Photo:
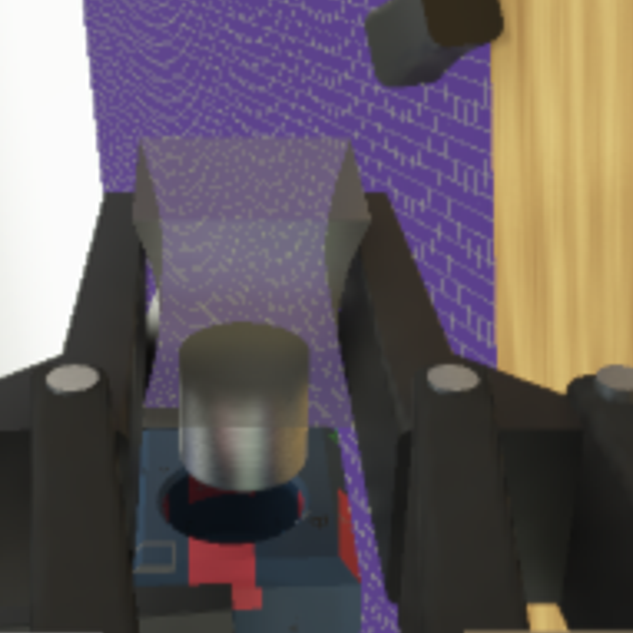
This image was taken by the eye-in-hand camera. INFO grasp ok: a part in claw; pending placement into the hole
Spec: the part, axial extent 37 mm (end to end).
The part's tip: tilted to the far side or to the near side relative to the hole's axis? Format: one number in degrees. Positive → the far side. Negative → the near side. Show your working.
Tip at (243, 457)
30 mm back along its center line: (246, 236)
If it were straight, that would be at (239, 238)
The difference has a component of 1.5 px to the far side
At about 3.77 px/mm, that's 1.5 / 3.77 = 0.4 mm
Its rear end leans asin(0.4 / 30) = 1° that way, so its tip points to the near side
=> -1
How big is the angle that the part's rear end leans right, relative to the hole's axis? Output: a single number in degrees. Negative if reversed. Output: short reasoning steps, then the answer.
Tip at (243, 457)
30 mm back along its center line: (246, 236)
If it were straight, that would be at (239, 238)
The difference has a component of 7.5 px right
At about 8.73 px/mm, that's 7.5 / 8.73 = 0.9 mm
Its rear end leans asin(0.9 / 30) = 2° that way, so its tip points left
=> +2
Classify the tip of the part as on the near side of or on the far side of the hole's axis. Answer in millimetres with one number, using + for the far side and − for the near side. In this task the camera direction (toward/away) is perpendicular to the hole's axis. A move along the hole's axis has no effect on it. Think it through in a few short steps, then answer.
Tip at (243, 457), hole at (233, 498)
Gap along the axis ≈ 7.3 mm
Pushed straight in, it lands at (243, 506)
Its miss has a component of 8.0 px to the near side
Scale that way ≈ 4.63 px/mm
Offset = 8.0 / 4.63 = 1.7 mm
=> -1.7
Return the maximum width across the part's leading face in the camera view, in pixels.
120 px
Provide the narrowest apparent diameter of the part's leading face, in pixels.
65 px
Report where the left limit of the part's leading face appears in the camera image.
(183, 457)
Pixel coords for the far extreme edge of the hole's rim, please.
(232, 459)
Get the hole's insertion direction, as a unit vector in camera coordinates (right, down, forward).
[0.02, 0.88, 0.47]
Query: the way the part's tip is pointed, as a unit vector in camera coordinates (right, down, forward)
[-0.01, 0.89, 0.46]
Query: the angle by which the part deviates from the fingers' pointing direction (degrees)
90°
